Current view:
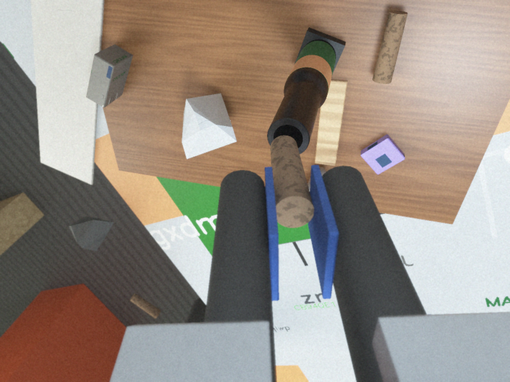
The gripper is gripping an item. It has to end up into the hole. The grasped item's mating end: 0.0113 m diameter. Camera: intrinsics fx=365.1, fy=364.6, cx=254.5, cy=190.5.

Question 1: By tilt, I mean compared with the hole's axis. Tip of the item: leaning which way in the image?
Left

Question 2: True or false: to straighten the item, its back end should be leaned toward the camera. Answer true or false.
false

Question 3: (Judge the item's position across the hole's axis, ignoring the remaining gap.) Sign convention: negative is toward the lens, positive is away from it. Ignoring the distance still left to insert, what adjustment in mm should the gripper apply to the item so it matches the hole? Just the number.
0.9

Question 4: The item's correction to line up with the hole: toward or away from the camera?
Away
